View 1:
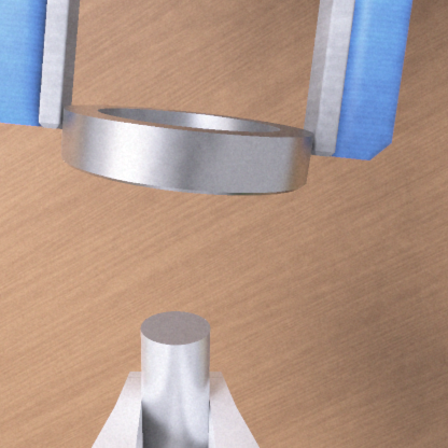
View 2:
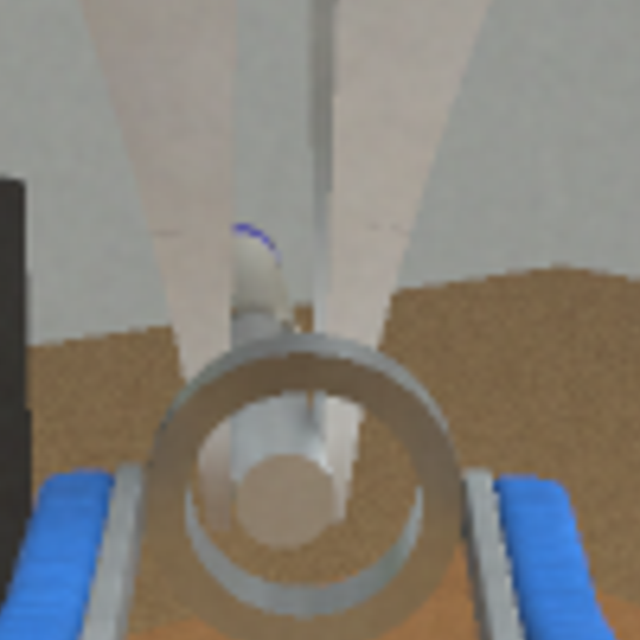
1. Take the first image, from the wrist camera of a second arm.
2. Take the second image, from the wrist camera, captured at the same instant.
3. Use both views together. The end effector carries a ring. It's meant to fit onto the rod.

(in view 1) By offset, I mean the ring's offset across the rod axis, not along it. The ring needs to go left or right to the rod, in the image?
Left
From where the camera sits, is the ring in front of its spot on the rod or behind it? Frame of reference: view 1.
in front
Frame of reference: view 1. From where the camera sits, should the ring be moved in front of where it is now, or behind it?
behind
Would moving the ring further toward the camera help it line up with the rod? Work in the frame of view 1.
No
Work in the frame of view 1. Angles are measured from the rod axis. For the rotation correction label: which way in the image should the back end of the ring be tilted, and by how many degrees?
Left, 6°
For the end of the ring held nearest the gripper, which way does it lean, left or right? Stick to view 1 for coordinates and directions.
right
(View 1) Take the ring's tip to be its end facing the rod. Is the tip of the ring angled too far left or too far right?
Too far left
